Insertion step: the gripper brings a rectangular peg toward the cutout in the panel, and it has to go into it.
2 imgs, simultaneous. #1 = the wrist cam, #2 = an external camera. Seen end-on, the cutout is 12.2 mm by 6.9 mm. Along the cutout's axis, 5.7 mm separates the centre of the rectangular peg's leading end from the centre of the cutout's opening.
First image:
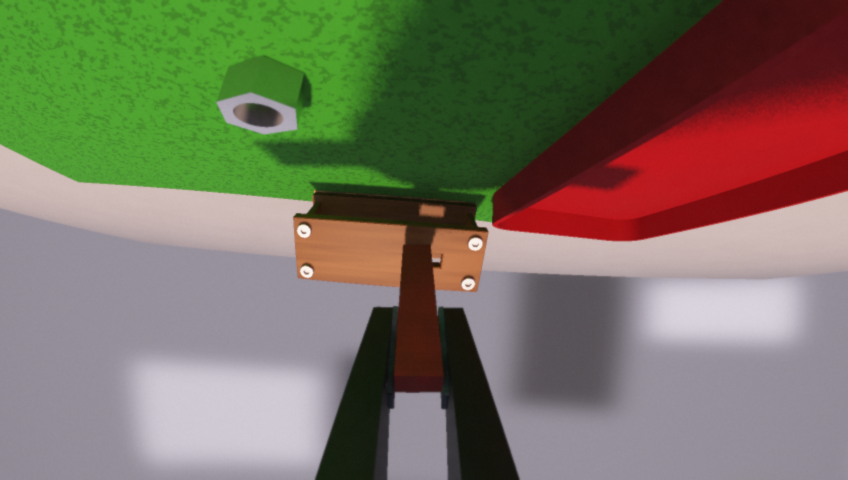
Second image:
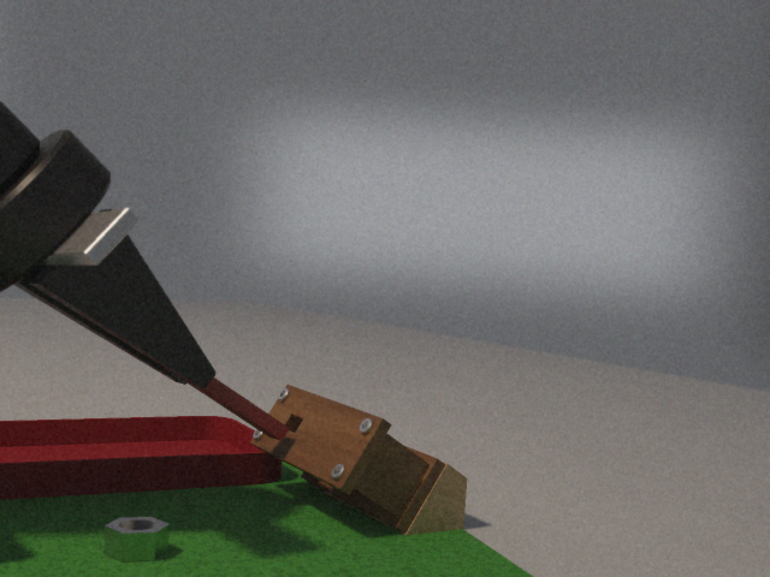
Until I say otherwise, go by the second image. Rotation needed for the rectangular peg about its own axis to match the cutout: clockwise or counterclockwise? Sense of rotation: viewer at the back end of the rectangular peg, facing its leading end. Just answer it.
Clockwise
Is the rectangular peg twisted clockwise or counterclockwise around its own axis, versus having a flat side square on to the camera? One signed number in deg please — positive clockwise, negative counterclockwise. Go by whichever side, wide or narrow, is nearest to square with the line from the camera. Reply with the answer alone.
-9
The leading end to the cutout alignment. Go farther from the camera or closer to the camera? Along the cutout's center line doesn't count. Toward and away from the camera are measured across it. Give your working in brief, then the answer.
The second image: leading end at [279, 432], cutout at [292, 423]
The first image: leading end at [416, 251], cutout at [428, 260]
Let g be the gap along the axis, d the offset away from the second image's camera, and s the offset downward in the second image
s ≈ 6.5 mm
In the second image it looks 2.2 mm out along the axis: 0.88 g + 0.47 d = 2.2
In the first image it looks -4.4 mm across the axis (right is positive): 0.97 d + 0.24 s = -4.4
Solving: g = 5.8 mm, d = -6.1 mm
=> Farther
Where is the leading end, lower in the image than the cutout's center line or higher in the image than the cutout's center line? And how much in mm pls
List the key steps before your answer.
Leading end at [279, 432], cutout at [292, 423]
Gap along the axis ≈ 5.7 mm
Pushed straight in, it lands at [289, 439]
Its miss has a component of 15.3 px down in the image
Scale that way ≈ 2.35 px/mm
Offset = 15.3 / 2.35 = 6.5 mm
=> 6.5 mm lower
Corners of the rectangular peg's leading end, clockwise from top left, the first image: [402, 244], [430, 244], [430, 257], [403, 257]
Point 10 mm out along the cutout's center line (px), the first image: [428, 271]
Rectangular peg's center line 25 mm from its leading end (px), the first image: [417, 282]
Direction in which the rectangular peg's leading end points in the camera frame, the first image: [-0.02, -0.41, 0.91]
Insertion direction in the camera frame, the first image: [-0.02, -0.42, 0.91]
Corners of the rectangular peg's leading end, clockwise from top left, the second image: [276, 424], [289, 428], [282, 441], [269, 437]
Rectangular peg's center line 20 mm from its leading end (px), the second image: [244, 409]
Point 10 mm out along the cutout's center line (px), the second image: [275, 411]
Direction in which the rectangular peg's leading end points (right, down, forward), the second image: [0.69, 0.56, 0.46]
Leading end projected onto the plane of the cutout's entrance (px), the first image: [416, 245]
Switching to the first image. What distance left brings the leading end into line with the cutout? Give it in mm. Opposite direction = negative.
-4.7
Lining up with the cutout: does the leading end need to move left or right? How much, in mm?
4.7 mm right
